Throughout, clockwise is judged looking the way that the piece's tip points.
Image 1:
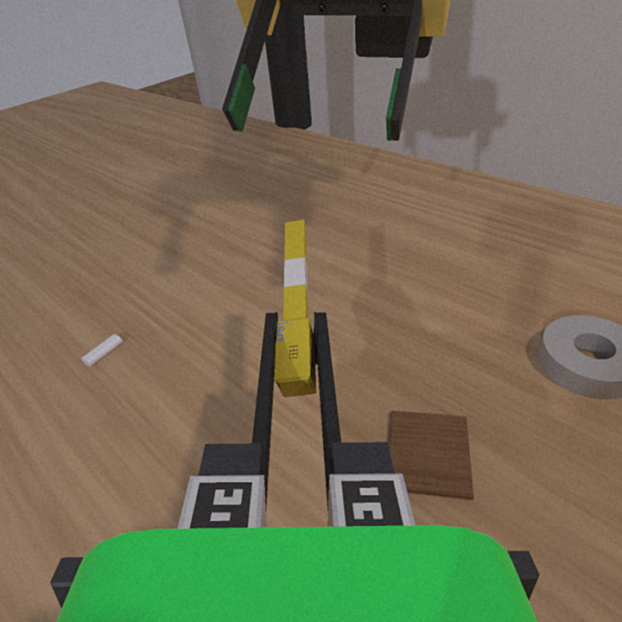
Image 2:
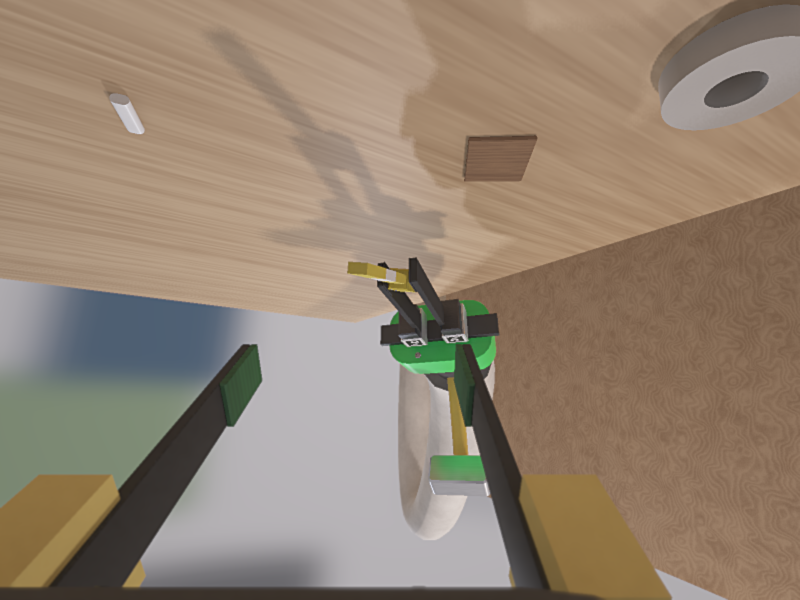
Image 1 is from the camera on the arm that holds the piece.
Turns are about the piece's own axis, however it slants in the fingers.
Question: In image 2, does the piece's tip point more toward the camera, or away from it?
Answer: Toward
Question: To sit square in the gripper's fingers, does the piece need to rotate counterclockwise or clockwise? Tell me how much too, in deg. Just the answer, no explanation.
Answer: Clockwise, 11.8 deg
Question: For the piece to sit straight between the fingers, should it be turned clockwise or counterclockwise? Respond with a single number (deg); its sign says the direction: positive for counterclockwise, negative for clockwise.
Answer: -11.8
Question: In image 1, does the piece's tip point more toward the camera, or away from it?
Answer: Away
